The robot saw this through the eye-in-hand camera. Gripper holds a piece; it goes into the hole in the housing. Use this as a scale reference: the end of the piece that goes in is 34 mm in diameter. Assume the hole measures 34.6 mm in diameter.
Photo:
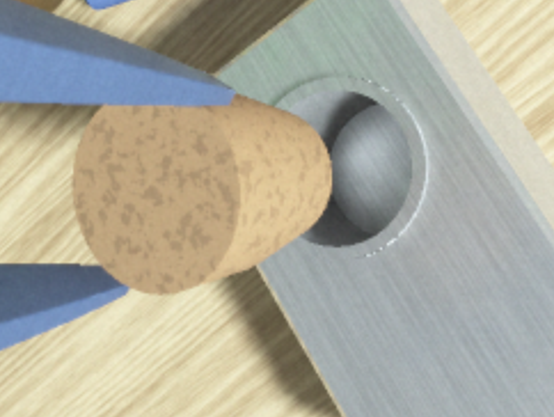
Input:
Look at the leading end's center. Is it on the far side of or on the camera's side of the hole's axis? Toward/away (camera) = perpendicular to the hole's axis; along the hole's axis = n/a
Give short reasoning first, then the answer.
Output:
Leading end at (273, 175), hole at (334, 168)
Gap along the axis ≈ 30.3 mm
Pushed straight in, it lands at (330, 175)
Its miss has a component of 3.6 px away from the camera
Scale that way ≈ 4.32 px/mm
Offset = 3.6 / 4.32 = 0.8 mm
Final answer: Far side
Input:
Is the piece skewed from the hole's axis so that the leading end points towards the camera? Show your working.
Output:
Leading end at (273, 175)
30 mm back along its center line: (185, 186)
If it were straight, that would be at (201, 174)
The difference has a component of 16.8 px away from the camera
At about 4.98 px/mm, that's 16.8 / 4.98 = 3.4 mm
Its rear end leans asin(3.4 / 30) = 7° that way, so its leading end points towards the camera
Final answer: Yes
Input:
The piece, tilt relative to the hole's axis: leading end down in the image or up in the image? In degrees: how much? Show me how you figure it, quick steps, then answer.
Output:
Leading end at (273, 175)
30 mm back along its center line: (185, 186)
If it were straight, that would be at (201, 174)
The difference has a component of 12.6 px down in the image
At about 5.65 px/mm, that's 12.6 / 5.65 = 2.2 mm
Its rear end leans asin(2.2 / 30) = 4° that way, so its leading end points up in the image
Final answer: Up, 4°
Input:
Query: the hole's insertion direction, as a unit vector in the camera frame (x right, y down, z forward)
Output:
[0.56, -0.02, 0.83]
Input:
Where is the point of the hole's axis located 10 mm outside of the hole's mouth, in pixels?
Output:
(316, 168)
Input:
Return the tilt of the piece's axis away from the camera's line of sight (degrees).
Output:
31°
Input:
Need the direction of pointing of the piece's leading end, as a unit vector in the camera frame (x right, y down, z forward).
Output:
[0.65, -0.09, 0.76]
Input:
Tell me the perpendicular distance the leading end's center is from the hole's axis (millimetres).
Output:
1.7 mm
